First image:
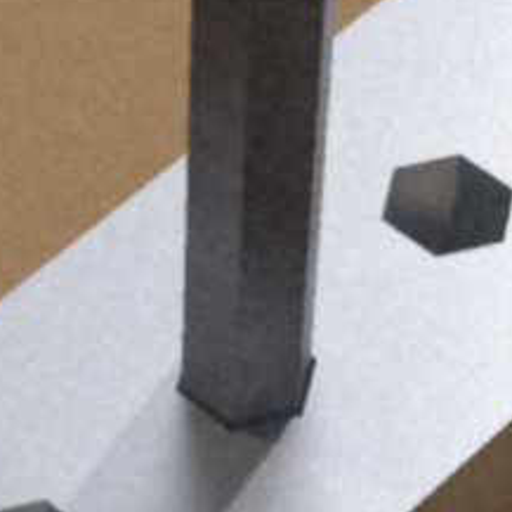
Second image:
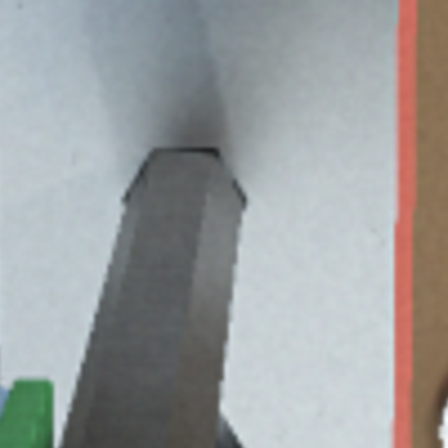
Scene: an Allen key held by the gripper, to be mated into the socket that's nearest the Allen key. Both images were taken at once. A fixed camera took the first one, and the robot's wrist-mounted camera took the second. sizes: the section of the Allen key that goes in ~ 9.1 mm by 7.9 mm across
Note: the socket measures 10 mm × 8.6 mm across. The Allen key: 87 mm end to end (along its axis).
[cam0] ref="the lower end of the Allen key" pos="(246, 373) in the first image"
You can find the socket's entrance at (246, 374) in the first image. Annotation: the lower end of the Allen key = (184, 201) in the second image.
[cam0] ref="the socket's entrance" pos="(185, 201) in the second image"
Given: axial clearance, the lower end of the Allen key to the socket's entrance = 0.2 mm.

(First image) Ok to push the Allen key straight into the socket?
Yes. It's lined up and straight, so push it straight in.
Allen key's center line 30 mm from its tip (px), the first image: (261, 58)
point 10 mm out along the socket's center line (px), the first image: (251, 277)
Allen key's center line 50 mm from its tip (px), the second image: (144, 407)
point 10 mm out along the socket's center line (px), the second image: (177, 234)
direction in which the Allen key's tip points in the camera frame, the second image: [0.01, -0.24, 0.97]
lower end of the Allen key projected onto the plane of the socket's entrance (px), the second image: (185, 200)
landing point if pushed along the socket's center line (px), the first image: (246, 375)
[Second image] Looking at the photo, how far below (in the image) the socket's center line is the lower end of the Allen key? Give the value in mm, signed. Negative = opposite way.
-0.1
